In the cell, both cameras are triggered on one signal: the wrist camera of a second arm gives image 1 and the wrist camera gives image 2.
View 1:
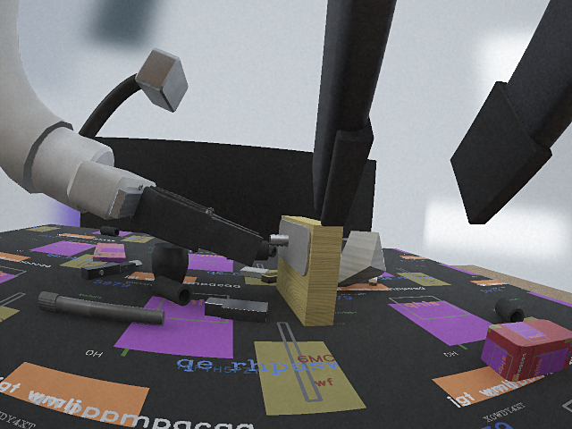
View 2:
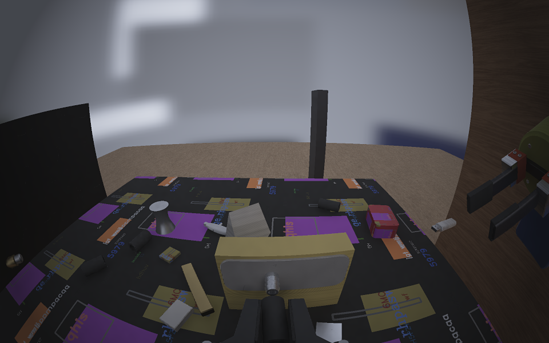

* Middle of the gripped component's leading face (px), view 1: (267, 250)
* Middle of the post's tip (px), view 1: (269, 239)
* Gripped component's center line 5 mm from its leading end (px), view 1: (260, 250)
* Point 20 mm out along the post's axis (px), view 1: (244, 238)
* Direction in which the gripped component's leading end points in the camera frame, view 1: [0.96, 0.05, 0.28]
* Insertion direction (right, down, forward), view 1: [0.97, 0.07, 0.23]
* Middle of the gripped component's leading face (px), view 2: (272, 301)
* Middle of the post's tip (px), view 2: (272, 292)
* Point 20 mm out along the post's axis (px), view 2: (273, 318)
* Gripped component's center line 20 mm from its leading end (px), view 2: (275, 327)
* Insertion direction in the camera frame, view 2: [-0.04, -0.35, 0.94]
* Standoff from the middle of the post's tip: 1.5 mm
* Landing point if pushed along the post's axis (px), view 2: (272, 299)
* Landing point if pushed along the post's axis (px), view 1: (269, 250)

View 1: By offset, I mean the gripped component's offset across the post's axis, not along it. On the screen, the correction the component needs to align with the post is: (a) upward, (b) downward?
(a) upward

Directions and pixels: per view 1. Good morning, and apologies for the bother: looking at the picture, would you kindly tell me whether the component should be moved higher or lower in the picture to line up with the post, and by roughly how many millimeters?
Higher, by 8.6 mm

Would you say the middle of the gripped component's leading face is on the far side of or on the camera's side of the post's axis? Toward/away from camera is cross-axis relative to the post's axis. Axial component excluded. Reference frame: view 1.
Far side

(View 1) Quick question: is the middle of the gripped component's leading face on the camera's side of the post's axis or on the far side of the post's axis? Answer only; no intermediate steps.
Far side

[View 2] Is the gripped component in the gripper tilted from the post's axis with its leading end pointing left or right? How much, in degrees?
3° left

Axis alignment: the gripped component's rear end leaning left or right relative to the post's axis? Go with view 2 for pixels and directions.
Right
